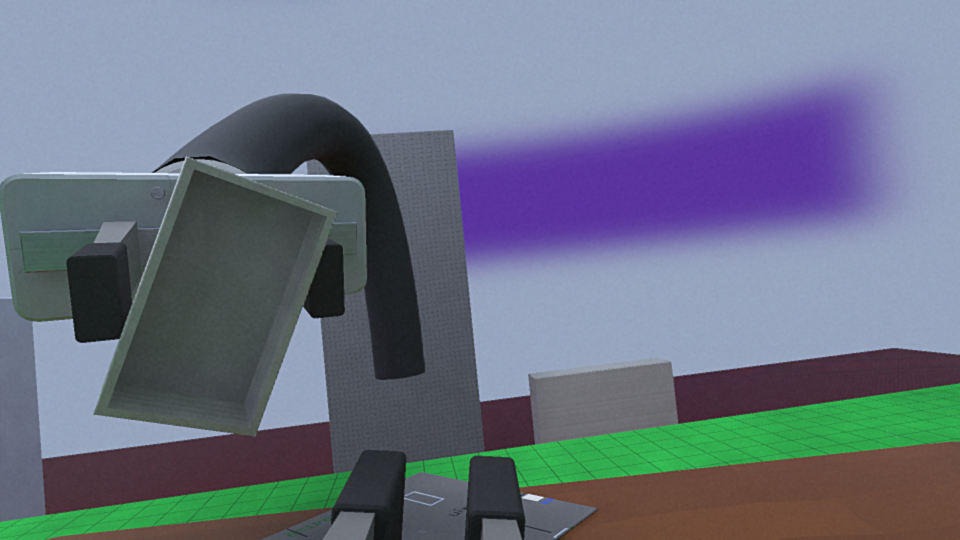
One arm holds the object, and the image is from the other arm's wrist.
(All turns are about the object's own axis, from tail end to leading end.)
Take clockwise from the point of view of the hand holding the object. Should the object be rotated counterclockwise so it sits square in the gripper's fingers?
no

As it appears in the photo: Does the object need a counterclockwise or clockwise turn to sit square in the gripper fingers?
counterclockwise

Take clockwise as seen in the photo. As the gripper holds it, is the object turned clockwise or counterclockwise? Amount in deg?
21° clockwise

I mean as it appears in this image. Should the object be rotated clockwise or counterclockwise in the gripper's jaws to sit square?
counterclockwise

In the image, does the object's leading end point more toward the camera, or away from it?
toward
